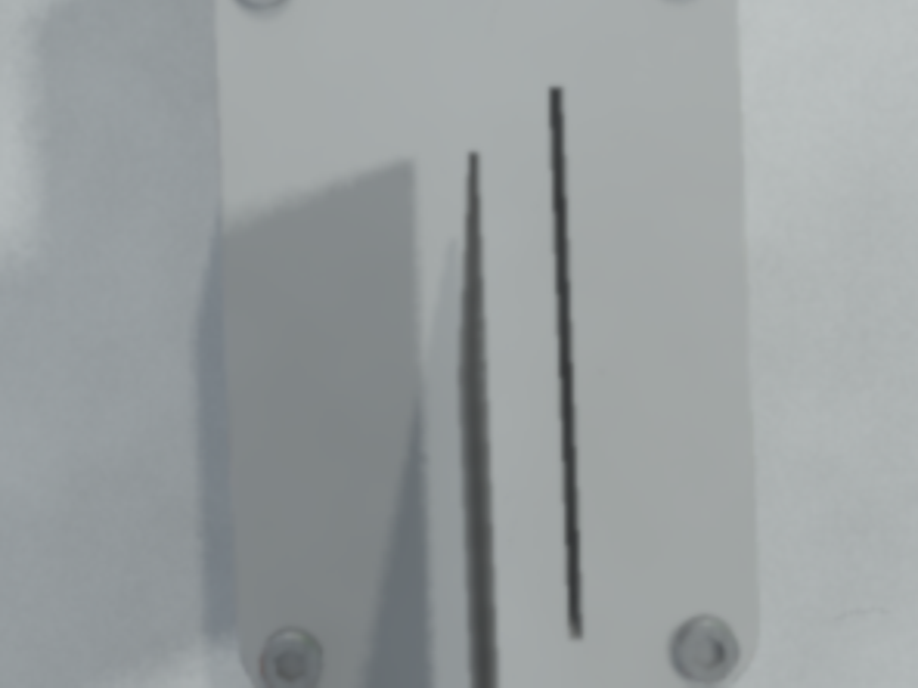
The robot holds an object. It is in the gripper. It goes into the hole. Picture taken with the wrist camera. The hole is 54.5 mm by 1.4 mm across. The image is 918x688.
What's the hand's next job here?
Move the object 8 mm to the right and 5 mm toward the top of the picture. Then slide it straight in.
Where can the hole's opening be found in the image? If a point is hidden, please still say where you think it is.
(565, 363)
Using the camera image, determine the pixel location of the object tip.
(484, 444)
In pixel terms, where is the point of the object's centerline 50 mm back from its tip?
(487, 656)
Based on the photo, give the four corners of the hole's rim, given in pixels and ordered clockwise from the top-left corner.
(548, 96), (563, 95), (582, 630), (568, 631)
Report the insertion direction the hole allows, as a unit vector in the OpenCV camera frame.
[0.02, -0.01, 1.00]
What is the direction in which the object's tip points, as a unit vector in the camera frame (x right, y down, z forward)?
[0.03, -0.01, 1.00]
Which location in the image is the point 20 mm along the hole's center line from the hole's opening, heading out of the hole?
(579, 418)
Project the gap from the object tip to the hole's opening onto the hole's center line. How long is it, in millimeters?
Hard to tell from nearly end-on: roughly 7 to 27 mm. A look from the side would settle it.
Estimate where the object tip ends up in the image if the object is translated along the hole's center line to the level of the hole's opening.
(482, 411)
